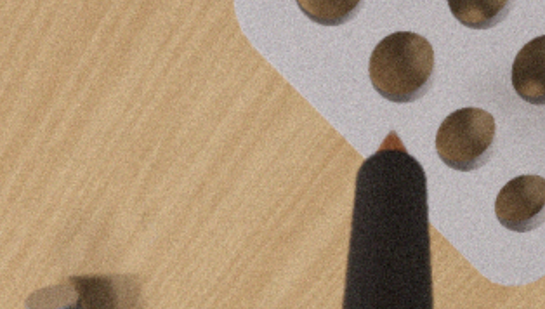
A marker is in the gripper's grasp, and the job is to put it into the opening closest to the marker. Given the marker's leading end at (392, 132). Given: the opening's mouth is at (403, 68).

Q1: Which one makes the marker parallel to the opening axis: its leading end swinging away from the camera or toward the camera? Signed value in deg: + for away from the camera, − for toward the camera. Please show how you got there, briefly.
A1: Leading end at (392, 132)
50 mm back along its center line: (390, 226)
If it were straight, that would be at (421, 229)
The difference has a component of 12.7 px toward the camera
At about 4.82 px/mm, that's 12.7 / 4.82 = 2.6 mm
Its back end leans asin(2.6 / 50) = 3° that way, so its leading end points away from the camera
=> -3

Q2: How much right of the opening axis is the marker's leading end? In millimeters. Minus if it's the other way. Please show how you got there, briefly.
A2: Leading end at (392, 132), opening at (403, 68)
Gap along the axis ≈ 38.6 mm
Pushed straight in, it lands at (377, 79)
Its miss has a component of 28.5 px left
Scale that way ≈ 3.76 px/mm
Offset = 28.5 / 3.76 = 7.6 mm
=> -7.6
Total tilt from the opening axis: 7 degrees
